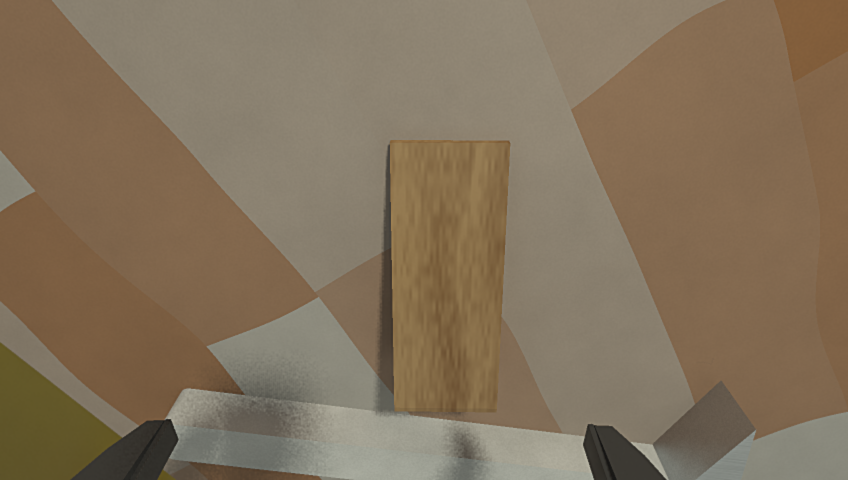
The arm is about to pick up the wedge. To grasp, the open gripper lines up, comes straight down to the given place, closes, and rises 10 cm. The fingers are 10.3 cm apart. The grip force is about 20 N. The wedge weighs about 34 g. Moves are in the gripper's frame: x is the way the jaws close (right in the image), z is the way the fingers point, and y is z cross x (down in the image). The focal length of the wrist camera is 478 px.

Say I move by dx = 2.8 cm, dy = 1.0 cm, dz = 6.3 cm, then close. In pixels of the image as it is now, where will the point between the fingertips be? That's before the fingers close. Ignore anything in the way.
(470, 309)

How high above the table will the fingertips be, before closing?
1.0 cm

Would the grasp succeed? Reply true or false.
true

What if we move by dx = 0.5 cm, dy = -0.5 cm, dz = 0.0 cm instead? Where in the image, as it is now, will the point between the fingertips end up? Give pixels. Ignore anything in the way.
(398, 418)

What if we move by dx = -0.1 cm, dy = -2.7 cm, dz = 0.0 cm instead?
(367, 350)

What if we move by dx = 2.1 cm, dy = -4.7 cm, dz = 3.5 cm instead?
(460, 203)

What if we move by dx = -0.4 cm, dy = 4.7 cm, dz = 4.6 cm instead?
(385, 413)

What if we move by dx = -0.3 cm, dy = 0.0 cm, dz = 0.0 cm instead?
(365, 431)
